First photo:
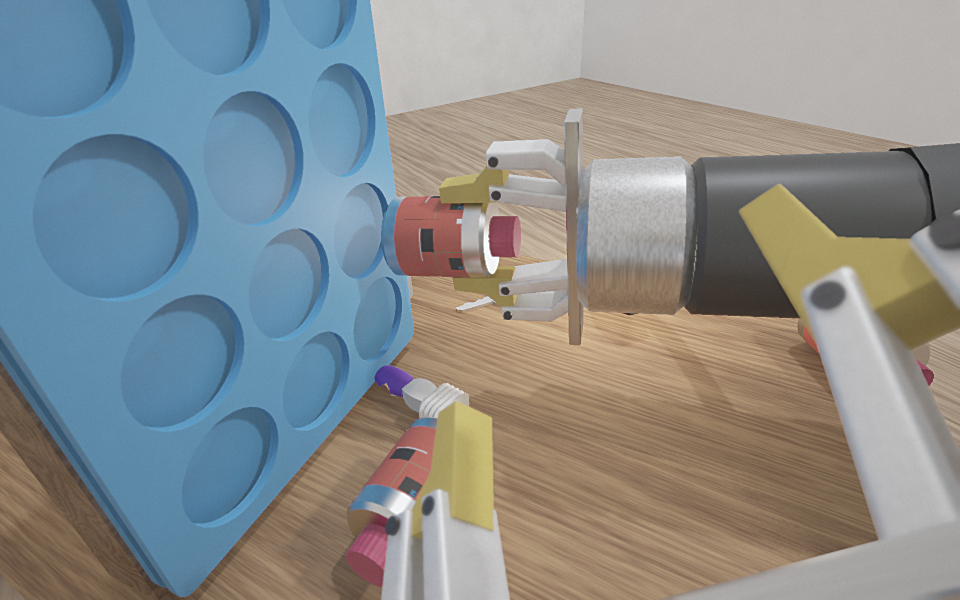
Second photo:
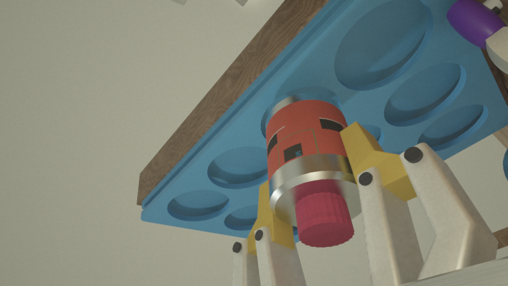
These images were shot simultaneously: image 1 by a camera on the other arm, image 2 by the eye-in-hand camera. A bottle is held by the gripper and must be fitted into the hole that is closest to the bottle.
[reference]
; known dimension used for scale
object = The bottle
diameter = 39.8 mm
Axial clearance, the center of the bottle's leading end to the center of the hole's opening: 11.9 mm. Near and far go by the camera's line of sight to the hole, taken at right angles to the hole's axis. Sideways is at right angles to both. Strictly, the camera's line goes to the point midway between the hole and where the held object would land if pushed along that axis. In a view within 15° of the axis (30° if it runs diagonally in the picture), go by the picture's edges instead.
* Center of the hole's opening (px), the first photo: x=364, y=231
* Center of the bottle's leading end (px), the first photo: x=396, y=236
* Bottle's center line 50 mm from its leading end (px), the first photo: x=491, y=236
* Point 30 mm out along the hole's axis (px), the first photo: x=416, y=240
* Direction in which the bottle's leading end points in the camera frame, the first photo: [-0.97, -0.03, 0.26]
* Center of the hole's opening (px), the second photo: x=301, y=120
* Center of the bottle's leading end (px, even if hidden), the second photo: x=303, y=122
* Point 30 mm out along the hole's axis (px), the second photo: x=318, y=160
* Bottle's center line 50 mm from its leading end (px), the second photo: x=320, y=205
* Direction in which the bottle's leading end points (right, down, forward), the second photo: [0.00, -0.71, 0.70]
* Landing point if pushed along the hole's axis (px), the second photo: x=296, y=107
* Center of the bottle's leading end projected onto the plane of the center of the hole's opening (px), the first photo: x=376, y=233

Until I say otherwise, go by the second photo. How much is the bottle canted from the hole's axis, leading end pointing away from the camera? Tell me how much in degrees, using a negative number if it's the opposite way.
+7.5

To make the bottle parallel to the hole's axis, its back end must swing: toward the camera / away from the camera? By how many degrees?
Away, 7.5 degrees

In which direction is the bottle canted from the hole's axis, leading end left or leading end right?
Right

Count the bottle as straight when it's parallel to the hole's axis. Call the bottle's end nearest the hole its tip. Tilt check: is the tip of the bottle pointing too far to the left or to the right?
right

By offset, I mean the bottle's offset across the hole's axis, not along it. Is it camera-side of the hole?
Yes.

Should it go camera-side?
No.

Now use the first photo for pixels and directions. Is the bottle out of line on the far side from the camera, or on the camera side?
On the far side from the camera, 11.2 mm.
